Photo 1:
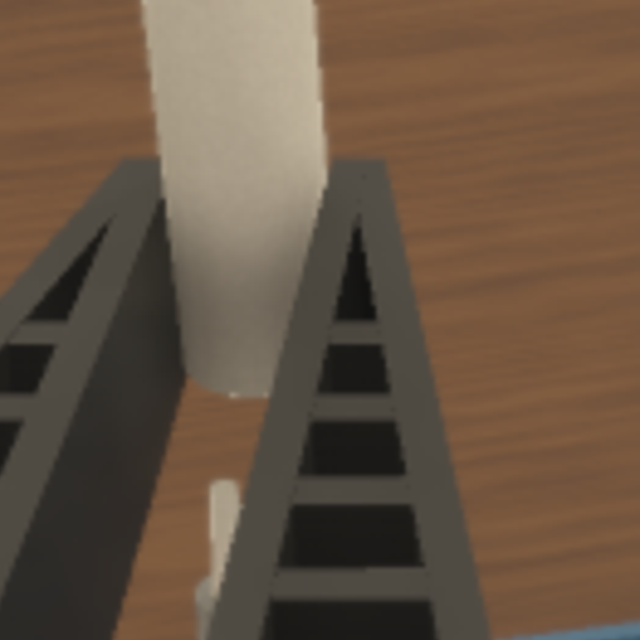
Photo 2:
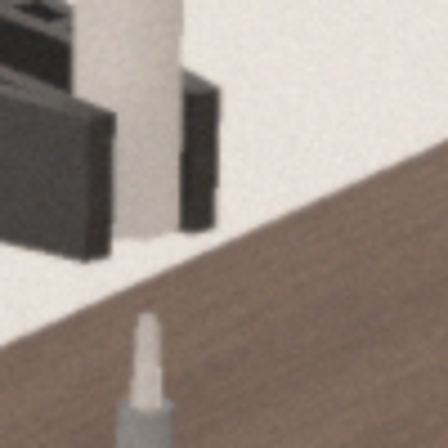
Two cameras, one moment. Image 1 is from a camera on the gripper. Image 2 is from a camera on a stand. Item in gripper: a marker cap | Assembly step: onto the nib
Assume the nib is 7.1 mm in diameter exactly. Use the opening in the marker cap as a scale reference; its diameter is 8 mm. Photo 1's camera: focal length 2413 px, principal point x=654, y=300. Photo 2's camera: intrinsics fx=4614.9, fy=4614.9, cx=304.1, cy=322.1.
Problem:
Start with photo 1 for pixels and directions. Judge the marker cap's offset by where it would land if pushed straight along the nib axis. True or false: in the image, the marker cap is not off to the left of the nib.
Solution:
True
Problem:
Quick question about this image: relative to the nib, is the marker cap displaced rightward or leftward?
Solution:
It's displaced rightward.
